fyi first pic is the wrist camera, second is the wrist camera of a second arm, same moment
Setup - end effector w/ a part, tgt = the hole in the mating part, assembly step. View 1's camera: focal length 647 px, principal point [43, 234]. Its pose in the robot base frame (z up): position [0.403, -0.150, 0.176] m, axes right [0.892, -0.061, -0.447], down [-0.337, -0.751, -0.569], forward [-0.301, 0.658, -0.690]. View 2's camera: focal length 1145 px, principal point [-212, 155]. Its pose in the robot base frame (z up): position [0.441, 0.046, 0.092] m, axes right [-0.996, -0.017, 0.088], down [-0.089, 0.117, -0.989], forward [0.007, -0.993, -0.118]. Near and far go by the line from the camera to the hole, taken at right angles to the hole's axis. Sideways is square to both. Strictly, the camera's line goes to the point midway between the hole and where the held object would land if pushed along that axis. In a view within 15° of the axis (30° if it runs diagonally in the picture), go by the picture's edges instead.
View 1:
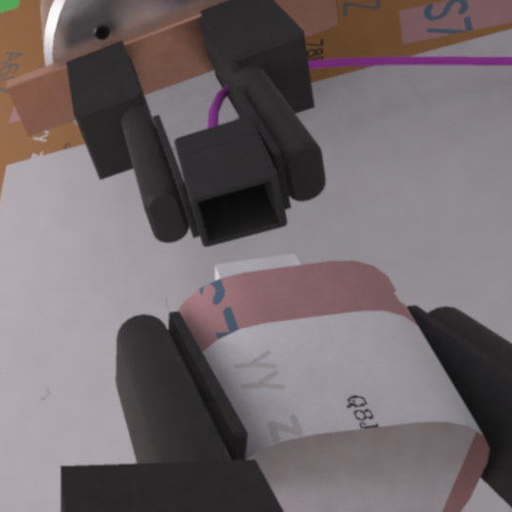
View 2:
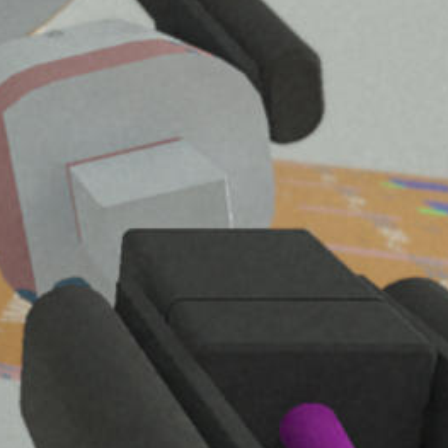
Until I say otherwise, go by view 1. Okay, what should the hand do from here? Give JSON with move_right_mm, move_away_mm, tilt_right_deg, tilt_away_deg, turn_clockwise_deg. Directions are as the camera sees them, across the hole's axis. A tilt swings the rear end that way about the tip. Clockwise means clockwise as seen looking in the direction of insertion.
{"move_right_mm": 1.6, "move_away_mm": -1.0, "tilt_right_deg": -4, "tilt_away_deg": 0, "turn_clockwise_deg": -13}
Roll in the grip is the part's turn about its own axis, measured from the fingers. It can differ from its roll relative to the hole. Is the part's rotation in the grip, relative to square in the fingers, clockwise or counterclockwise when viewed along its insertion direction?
Counterclockwise
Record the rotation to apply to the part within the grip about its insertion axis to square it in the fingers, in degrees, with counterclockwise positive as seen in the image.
-8°
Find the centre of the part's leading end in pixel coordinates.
[252, 279]
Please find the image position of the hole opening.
[239, 213]
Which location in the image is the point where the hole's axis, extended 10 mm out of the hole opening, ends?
[250, 244]
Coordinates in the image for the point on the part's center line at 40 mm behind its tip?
[340, 477]
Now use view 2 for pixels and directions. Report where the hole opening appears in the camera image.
[209, 294]
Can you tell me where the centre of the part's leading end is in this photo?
[170, 233]
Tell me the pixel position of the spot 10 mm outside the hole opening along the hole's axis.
[178, 253]
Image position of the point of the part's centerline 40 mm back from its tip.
[73, 130]
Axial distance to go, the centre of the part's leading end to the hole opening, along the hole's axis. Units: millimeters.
18.3 mm
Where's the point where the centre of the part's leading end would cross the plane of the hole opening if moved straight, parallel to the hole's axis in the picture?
[224, 304]
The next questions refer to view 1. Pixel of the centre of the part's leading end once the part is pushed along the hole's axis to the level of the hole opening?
[232, 219]
